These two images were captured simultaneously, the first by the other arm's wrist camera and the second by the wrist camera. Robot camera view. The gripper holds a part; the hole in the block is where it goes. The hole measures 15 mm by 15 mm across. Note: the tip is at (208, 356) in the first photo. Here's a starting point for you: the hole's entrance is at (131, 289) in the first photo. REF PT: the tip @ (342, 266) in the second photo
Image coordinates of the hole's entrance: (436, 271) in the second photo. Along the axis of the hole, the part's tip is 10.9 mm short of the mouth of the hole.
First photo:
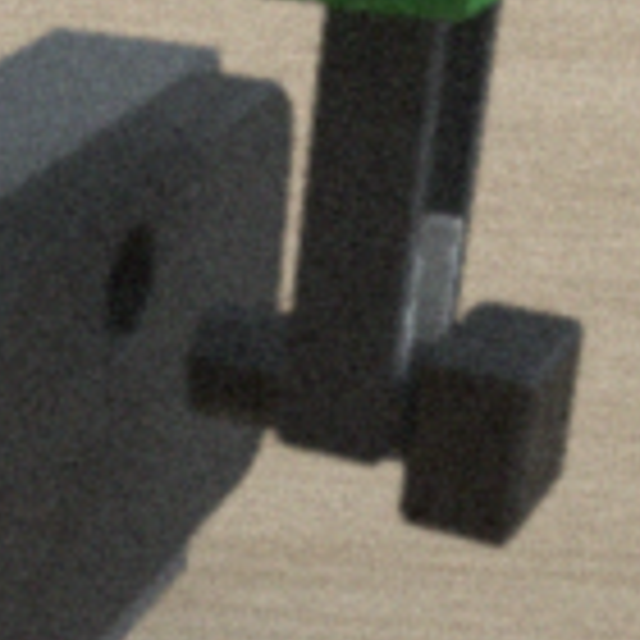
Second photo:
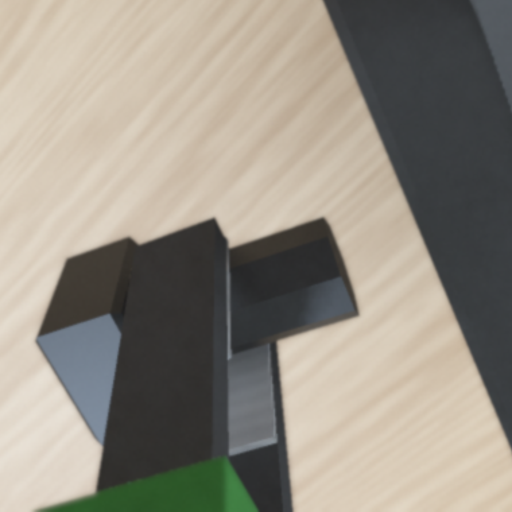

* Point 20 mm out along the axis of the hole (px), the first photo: (292, 320)
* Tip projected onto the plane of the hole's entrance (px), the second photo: (421, 236)
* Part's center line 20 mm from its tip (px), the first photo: (372, 393)
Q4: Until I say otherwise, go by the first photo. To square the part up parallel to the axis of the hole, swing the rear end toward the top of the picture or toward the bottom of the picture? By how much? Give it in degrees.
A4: 1° up
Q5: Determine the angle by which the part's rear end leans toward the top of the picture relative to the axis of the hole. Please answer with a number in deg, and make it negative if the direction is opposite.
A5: -1
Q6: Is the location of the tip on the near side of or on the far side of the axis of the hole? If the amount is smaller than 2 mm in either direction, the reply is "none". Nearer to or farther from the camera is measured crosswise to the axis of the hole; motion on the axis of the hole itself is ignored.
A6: none
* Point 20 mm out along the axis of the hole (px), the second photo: (285, 324)
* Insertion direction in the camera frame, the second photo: [0.89, -0.37, -0.26]
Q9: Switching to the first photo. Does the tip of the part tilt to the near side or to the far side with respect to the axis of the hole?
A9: Far side
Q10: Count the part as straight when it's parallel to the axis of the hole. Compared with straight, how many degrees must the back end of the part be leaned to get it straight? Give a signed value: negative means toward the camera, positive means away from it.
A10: +3°
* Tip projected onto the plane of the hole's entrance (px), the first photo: (123, 338)
